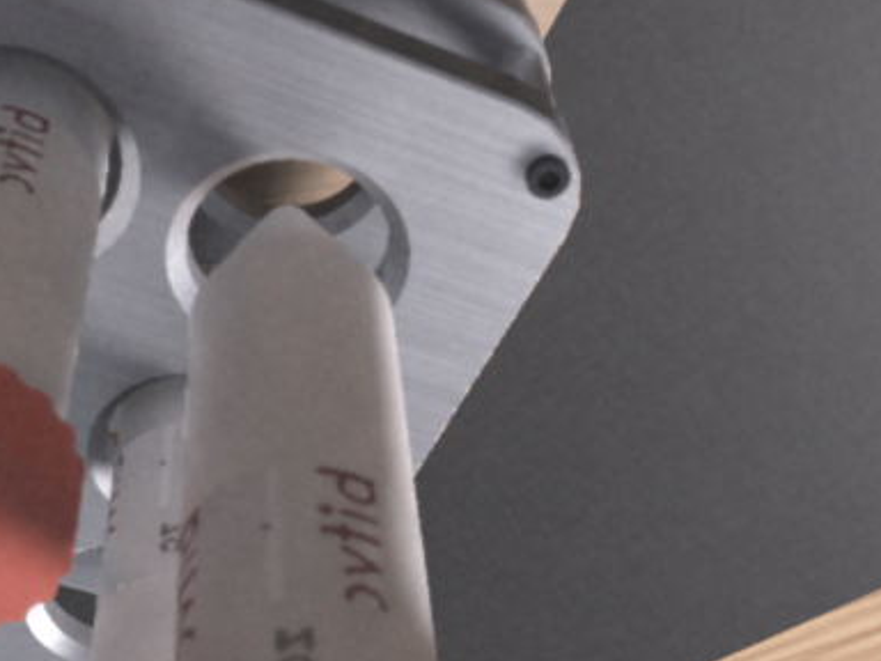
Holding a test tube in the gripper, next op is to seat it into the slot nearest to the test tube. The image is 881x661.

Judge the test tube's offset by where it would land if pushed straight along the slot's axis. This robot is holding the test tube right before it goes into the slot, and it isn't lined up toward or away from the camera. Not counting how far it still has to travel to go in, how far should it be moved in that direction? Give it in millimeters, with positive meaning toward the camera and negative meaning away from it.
-6 mm
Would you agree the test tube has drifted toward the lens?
Yes
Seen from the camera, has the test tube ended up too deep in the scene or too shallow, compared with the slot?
Too shallow
